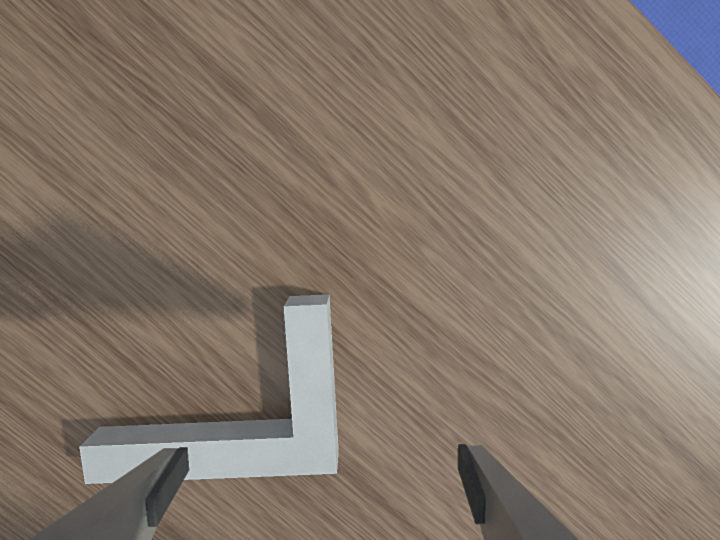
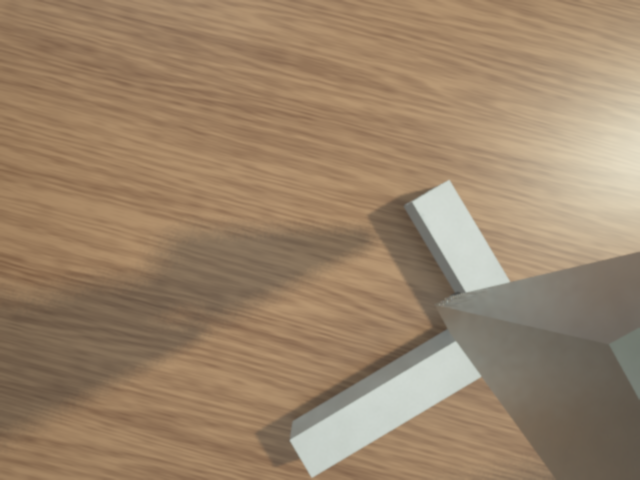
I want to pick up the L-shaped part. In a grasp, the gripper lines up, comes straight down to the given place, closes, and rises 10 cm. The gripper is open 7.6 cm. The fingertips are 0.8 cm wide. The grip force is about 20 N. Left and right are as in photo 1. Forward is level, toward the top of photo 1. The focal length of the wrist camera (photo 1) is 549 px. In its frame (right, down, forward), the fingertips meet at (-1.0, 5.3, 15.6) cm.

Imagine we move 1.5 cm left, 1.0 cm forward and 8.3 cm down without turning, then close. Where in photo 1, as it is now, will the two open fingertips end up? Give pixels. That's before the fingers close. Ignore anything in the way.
(212, 337) and (389, 335)

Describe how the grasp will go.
It's held firmly, and lifts cleanly.

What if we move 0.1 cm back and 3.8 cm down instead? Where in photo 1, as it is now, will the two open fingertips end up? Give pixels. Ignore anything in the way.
(222, 403) and (438, 401)

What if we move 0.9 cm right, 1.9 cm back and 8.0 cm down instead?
(269, 404) and (444, 402)
